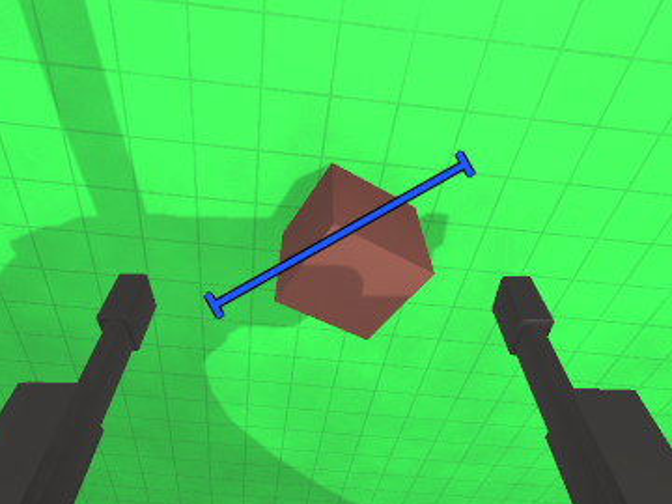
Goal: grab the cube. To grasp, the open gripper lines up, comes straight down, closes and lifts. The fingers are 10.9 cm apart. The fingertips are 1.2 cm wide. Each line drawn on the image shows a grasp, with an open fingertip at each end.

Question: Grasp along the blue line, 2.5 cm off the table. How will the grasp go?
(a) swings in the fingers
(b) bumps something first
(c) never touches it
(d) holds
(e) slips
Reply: d
